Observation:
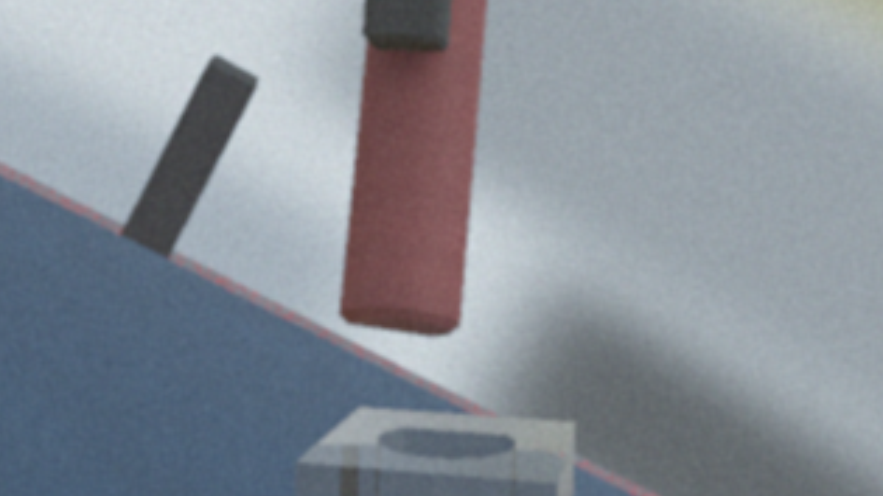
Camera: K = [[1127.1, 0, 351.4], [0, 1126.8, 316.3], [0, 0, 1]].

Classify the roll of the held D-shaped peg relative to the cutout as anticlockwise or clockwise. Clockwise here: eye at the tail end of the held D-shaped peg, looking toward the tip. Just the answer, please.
Anticlockwise
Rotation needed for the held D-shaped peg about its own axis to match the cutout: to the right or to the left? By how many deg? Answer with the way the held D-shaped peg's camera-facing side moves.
Left, 32°
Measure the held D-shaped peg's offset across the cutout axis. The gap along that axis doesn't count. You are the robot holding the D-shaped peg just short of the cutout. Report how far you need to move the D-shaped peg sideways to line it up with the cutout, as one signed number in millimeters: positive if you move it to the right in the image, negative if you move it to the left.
+4.6 mm
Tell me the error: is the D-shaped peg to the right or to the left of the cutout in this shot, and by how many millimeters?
To the left, 4.6 millimeters
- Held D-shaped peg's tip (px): (398, 327)
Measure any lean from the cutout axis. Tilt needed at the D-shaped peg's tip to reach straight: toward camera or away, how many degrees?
Away, 19°
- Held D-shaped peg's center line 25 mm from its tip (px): (422, 75)
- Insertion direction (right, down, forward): [-0.01, 0.99, 0.14]
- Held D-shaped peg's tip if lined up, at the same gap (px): (448, 328)
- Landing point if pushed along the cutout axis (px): (397, 440)
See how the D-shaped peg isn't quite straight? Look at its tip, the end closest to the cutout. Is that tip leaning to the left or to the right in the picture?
Left
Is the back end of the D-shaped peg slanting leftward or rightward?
It slants rightward.
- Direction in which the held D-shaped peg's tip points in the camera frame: [-0.10, 0.98, -0.18]
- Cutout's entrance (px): (446, 440)
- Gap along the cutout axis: 10.7 mm
